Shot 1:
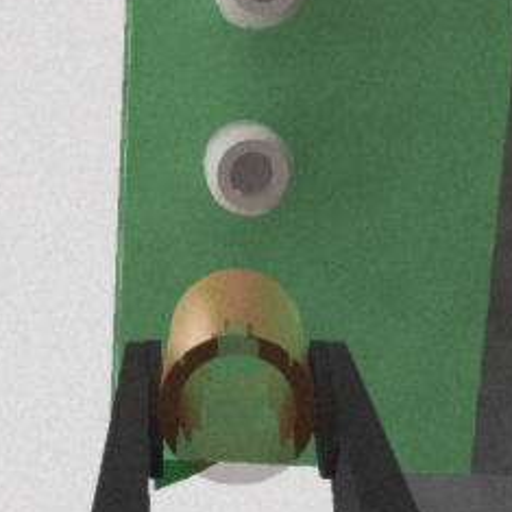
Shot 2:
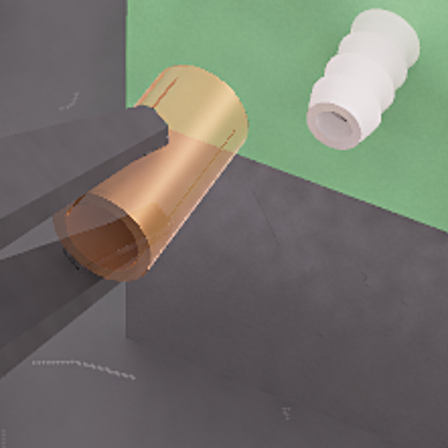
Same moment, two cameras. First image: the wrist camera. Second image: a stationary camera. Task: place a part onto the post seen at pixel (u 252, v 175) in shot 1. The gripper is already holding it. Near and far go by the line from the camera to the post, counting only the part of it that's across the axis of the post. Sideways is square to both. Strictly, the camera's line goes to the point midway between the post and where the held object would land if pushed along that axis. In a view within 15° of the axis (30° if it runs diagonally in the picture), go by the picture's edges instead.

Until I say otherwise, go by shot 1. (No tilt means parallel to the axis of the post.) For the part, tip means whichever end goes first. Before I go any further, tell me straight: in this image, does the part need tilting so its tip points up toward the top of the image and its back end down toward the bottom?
No

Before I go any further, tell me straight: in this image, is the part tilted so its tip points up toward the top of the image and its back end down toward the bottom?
Yes

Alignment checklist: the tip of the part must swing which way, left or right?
left

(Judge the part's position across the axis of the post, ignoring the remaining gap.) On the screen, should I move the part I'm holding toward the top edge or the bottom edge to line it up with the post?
top

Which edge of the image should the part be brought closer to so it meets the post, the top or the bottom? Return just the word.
top

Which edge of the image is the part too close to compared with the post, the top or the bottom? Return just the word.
bottom

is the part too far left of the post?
yes

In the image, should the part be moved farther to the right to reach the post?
Yes
